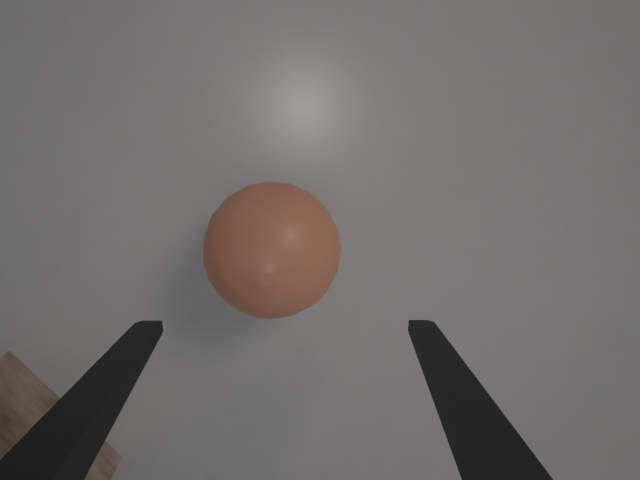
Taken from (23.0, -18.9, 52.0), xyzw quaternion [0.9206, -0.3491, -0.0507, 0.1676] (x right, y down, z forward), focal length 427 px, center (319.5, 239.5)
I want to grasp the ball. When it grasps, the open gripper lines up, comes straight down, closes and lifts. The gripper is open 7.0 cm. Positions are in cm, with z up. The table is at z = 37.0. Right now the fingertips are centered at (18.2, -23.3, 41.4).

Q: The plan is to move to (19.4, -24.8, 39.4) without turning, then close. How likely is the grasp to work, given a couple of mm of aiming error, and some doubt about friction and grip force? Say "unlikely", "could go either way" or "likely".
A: unlikely
